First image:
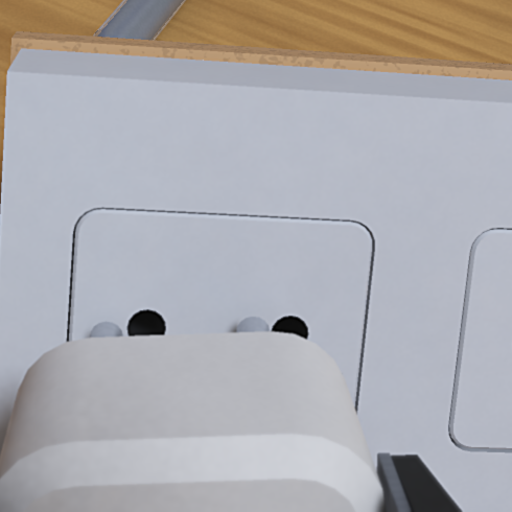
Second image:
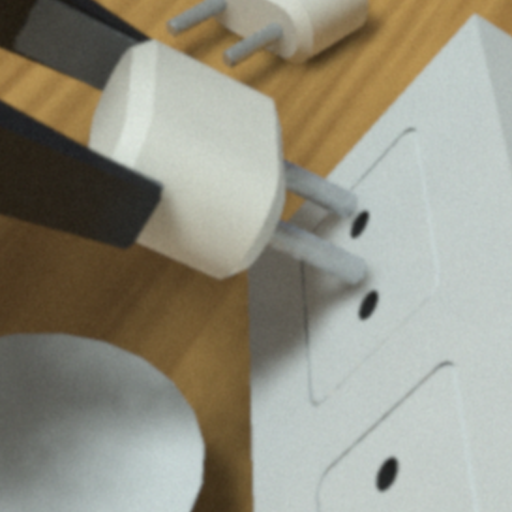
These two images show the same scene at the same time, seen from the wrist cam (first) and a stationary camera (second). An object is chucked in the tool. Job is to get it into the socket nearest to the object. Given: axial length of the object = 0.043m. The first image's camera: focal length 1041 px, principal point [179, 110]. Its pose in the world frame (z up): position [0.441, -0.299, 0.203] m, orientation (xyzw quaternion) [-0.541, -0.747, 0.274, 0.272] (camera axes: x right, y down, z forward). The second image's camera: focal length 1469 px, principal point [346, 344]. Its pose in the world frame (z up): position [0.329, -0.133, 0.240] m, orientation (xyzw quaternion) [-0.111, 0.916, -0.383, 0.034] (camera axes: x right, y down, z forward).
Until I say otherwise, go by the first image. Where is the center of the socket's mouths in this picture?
[218, 331]
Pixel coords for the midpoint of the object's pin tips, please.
[179, 332]
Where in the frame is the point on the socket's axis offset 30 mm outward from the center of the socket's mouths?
[253, 439]
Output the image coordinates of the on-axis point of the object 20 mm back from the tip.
[182, 413]
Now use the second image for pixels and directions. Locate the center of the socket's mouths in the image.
[363, 263]
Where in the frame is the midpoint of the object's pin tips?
[356, 239]
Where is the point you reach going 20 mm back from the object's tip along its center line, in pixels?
[246, 186]
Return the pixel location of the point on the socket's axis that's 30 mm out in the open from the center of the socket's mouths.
[202, 179]
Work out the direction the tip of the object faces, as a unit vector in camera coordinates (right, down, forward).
[0.85, 0.38, 0.37]
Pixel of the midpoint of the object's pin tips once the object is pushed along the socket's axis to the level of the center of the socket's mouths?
[361, 241]
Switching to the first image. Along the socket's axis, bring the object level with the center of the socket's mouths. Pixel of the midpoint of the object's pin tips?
[179, 329]
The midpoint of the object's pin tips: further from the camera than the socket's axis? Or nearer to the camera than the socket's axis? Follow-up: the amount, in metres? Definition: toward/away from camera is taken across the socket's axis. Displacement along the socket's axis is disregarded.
0.002 m nearer
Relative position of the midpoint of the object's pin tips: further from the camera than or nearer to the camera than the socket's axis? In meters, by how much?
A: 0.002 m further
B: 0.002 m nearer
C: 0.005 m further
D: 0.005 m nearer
B
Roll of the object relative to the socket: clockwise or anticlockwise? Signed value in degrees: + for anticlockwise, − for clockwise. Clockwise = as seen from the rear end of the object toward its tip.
6
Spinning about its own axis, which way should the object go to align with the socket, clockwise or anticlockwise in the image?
It should go clockwise.
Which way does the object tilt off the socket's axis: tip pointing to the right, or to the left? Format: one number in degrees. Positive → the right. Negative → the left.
5
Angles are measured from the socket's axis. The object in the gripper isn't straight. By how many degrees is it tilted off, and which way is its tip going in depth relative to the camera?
4°, tip toward the camera
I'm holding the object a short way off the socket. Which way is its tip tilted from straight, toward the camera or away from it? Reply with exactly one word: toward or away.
toward
